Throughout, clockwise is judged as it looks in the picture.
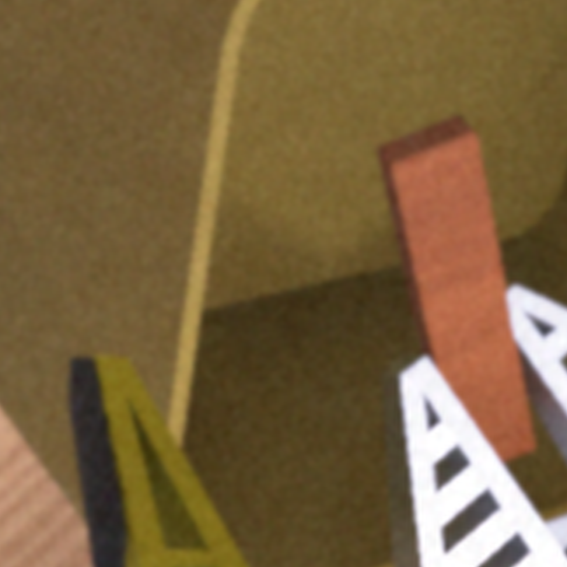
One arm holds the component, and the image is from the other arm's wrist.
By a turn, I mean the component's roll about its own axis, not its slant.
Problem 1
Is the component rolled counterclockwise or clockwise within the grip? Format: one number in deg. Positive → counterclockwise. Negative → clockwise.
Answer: -17
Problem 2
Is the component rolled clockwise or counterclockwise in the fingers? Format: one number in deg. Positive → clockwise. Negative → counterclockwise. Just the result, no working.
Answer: +17
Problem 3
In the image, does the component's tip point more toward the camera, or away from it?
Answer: Toward
